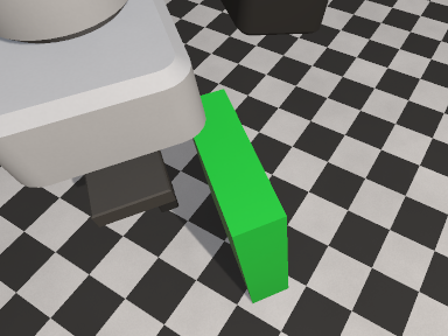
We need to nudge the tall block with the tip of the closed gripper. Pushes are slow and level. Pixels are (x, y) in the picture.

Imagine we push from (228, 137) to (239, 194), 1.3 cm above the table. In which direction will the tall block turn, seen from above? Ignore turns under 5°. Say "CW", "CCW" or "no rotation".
no rotation
